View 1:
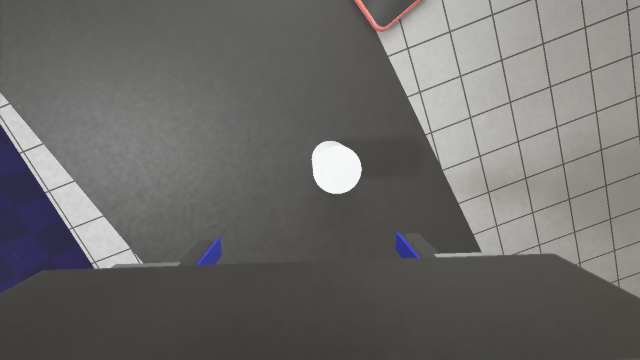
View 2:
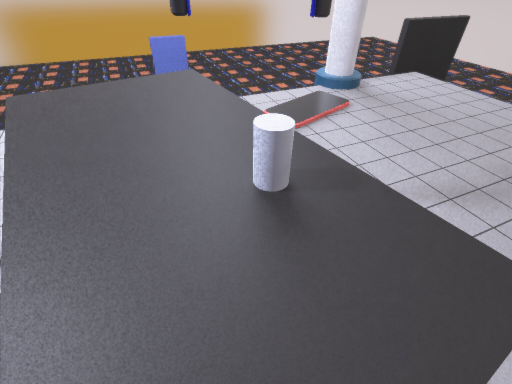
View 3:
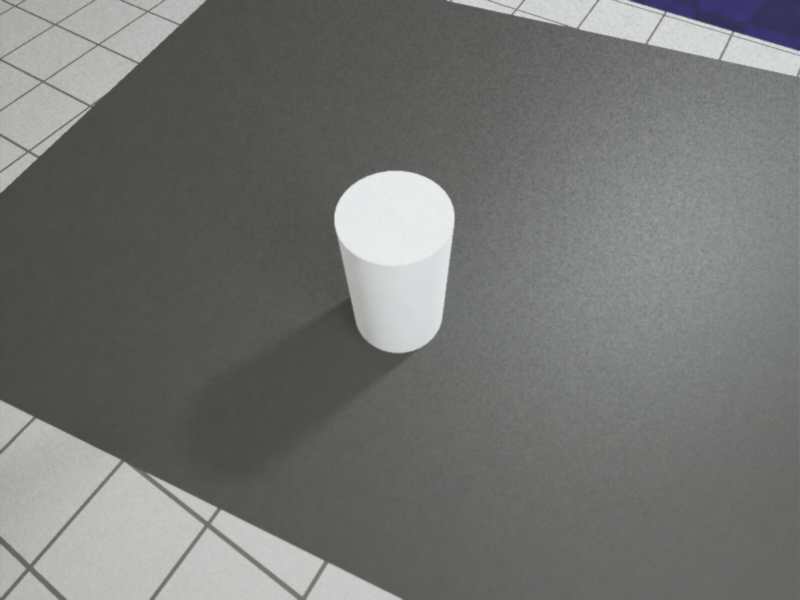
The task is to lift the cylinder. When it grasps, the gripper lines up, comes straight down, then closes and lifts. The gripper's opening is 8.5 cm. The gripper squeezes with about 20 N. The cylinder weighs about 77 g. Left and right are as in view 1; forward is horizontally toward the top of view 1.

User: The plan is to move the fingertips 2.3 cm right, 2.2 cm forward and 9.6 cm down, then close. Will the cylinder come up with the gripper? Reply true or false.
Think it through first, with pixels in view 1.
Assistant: Open fingertips: (285, 168) and (385, 166)
Their height above the table: 6.2 cm
Way in: clear.
The fingers overlap it by 0.7 cm from their tips.
Width at the pads: 3.9 cm
Once gripped, the pads press on it head-on.
Weight: about 77 g
Center of mass: (333, 163), 0.2 cm horizontally from the middle of where it's gripped
The pads can hold that.
Answer: true

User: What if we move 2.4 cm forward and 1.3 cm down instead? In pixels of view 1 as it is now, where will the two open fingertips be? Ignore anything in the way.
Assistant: (225, 191) and (390, 187)

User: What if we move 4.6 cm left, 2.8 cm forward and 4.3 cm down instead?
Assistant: (164, 173) and (303, 171)

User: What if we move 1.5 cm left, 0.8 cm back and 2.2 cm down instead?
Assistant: (208, 242) and (357, 238)

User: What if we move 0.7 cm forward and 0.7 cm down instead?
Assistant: (225, 227) and (392, 222)

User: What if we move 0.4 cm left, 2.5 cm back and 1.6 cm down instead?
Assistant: (227, 273) and (377, 268)

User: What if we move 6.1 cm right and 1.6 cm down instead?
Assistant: (342, 230) and (491, 226)

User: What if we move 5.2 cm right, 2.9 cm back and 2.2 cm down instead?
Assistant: (325, 271) and (464, 266)

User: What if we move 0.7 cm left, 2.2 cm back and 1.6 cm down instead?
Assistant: (221, 269) and (372, 264)
